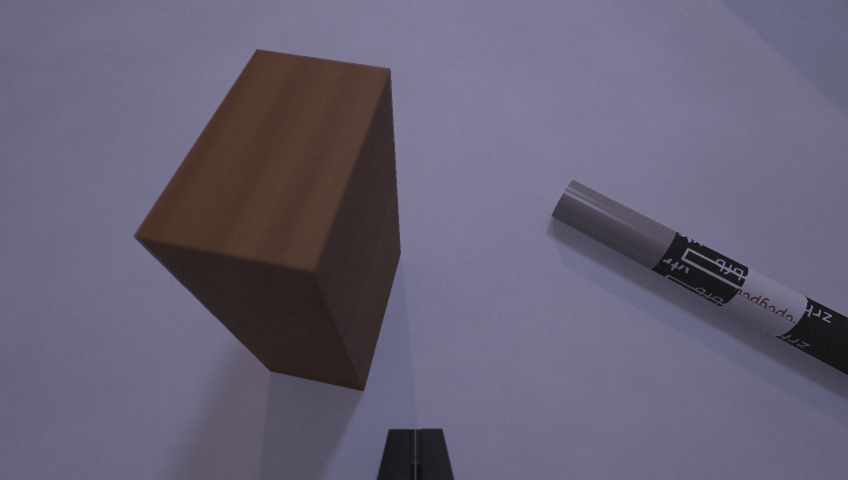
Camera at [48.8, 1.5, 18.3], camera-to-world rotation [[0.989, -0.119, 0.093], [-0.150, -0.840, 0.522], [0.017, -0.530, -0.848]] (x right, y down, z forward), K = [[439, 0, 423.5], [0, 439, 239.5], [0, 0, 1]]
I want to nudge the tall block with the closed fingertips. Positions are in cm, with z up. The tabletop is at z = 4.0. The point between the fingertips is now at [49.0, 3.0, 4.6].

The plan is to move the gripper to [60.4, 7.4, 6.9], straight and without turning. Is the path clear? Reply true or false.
true

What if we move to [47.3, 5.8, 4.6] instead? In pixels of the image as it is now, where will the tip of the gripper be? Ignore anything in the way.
[348, 360]
